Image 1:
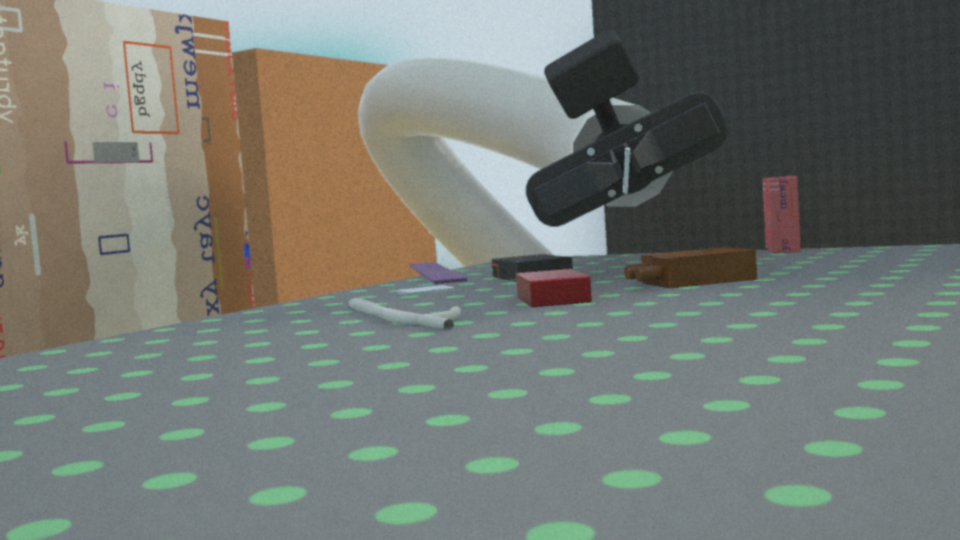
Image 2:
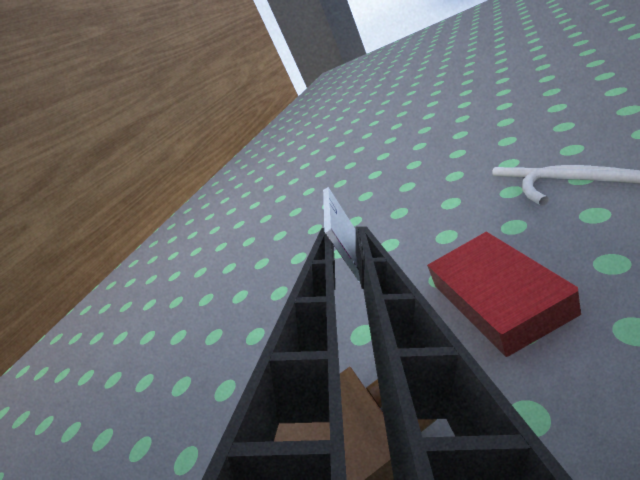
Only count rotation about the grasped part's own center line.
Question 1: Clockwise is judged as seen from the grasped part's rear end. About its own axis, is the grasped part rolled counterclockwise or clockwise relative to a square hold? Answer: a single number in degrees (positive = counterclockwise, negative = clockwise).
+29
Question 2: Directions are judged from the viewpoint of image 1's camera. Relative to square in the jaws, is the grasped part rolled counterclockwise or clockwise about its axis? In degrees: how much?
Clockwise, 29°
